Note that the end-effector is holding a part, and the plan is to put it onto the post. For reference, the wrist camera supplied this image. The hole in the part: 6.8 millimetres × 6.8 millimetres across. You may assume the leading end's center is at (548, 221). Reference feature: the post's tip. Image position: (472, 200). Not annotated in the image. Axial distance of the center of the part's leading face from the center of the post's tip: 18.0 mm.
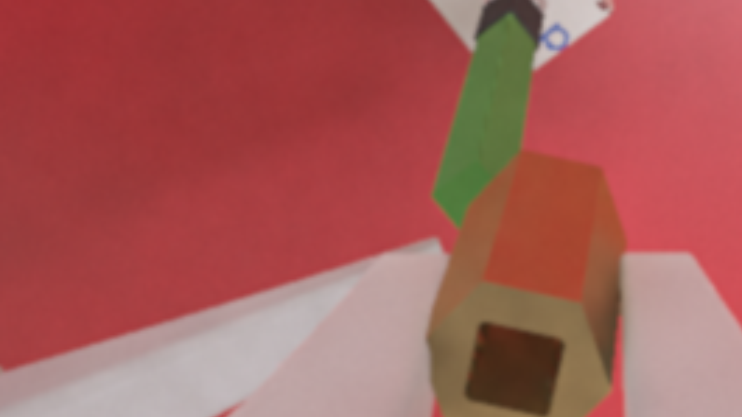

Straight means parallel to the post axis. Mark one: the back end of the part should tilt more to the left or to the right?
right

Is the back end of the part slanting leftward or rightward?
It slants leftward.

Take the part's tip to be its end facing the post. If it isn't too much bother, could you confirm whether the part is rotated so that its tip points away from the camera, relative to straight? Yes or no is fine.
No

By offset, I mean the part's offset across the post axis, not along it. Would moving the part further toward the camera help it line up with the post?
No

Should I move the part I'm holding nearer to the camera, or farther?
I should move it farther.

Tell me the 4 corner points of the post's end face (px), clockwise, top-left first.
(429, 194), (477, 159), (514, 205), (467, 240)

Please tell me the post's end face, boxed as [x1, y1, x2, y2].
[429, 159, 514, 240]

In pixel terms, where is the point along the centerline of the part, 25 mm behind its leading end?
(520, 341)

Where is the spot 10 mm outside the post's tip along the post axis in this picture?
(464, 234)

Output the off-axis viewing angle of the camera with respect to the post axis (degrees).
20 degrees

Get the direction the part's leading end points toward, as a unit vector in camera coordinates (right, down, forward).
[0.06, -0.24, 0.97]

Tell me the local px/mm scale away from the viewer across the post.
9.1

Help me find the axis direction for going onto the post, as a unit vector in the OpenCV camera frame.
[0.00, -0.21, 0.98]

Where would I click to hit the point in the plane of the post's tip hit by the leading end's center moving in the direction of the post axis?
(553, 160)

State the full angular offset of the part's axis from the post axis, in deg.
4 degrees

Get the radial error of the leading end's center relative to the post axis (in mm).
9.5 mm
